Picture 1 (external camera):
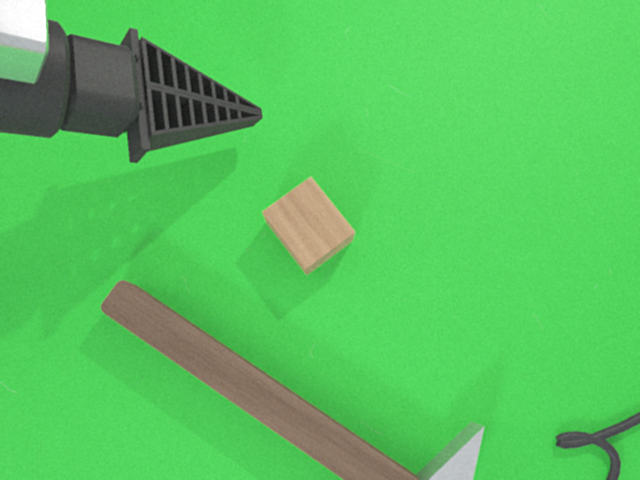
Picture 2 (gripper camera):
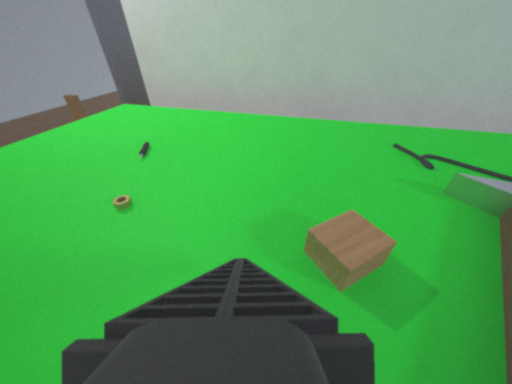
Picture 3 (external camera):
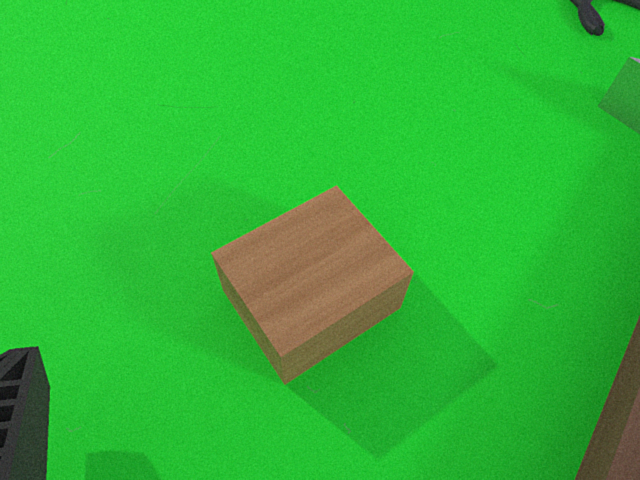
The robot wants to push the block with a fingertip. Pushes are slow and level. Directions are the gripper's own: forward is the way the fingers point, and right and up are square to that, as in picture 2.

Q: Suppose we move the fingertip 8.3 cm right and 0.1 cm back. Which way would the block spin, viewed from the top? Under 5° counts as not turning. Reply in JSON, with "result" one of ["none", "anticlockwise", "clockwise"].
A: {"result": "anticlockwise"}
